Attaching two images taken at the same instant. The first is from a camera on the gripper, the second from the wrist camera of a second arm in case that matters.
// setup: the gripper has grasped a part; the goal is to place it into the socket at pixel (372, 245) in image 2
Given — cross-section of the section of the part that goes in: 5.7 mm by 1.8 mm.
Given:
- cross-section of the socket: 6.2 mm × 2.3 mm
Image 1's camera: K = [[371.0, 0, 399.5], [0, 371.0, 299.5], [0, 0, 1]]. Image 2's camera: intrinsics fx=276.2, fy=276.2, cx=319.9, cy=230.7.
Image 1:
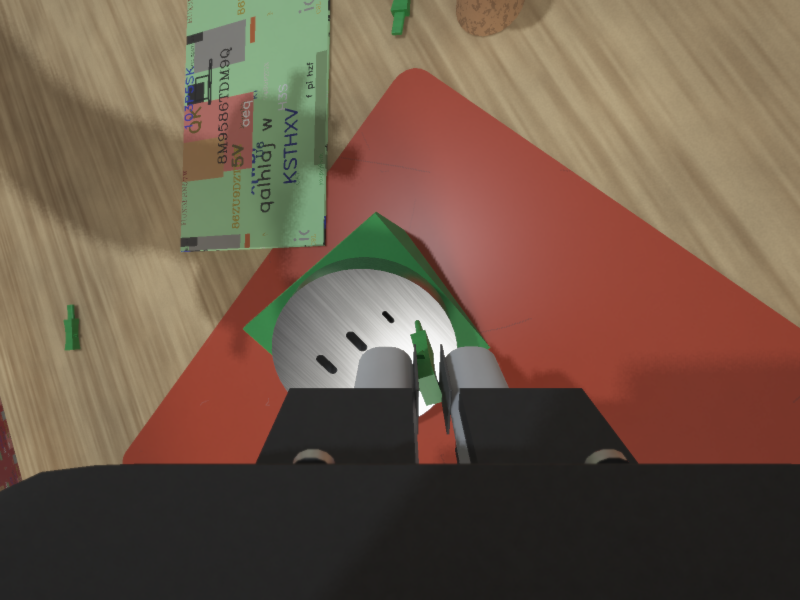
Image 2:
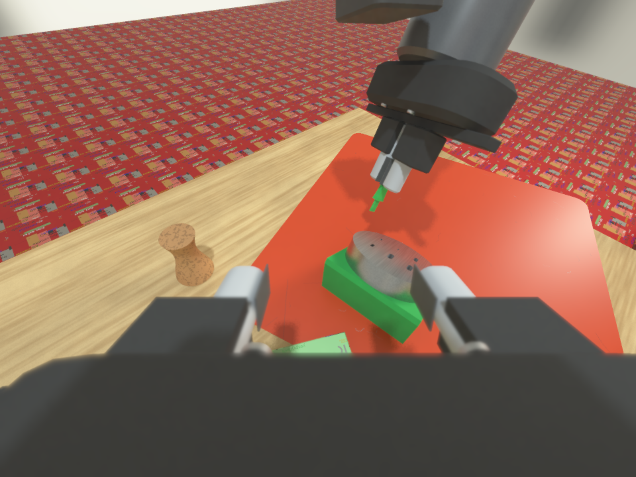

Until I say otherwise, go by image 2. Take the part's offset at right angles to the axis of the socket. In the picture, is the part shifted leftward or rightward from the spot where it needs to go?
It's shifted leftward.
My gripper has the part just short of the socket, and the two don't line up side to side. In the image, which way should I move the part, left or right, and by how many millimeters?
Right, 12.5 mm
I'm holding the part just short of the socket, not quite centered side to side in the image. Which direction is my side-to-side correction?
Rightward.
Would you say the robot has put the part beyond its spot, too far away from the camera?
Yes
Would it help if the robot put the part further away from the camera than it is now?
No
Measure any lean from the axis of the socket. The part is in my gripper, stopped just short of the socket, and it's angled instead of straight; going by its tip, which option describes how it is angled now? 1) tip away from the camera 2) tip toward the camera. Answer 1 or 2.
2
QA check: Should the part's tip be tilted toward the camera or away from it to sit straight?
The tip should be tilted 3° away from the camera.
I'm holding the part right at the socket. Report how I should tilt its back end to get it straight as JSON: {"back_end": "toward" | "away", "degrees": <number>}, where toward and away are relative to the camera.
{"back_end": "toward", "degrees": 3}
